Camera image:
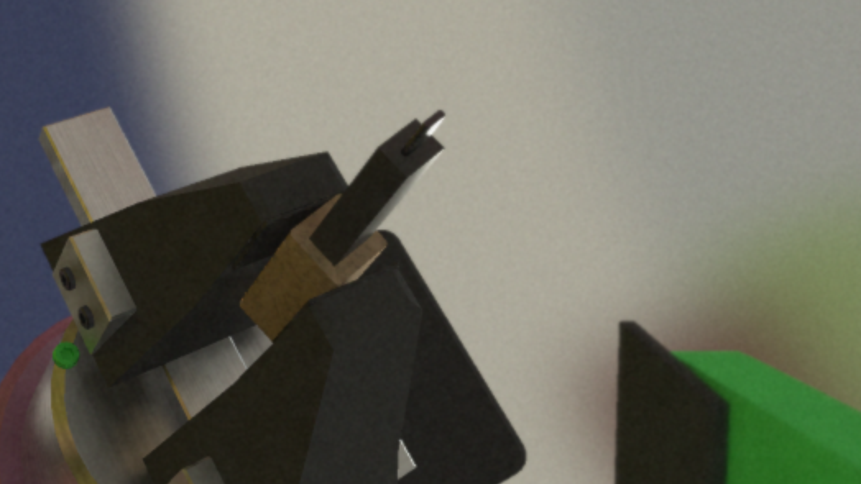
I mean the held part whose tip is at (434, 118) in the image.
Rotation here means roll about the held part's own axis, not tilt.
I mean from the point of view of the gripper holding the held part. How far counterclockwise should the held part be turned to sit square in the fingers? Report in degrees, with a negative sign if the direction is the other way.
15
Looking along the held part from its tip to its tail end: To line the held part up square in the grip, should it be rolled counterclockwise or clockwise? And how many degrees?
clockwise, 15 degrees
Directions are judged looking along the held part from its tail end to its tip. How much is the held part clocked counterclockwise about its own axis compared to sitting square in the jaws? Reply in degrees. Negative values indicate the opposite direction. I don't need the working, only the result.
-15
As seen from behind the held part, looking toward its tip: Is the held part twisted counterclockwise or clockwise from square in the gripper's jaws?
clockwise
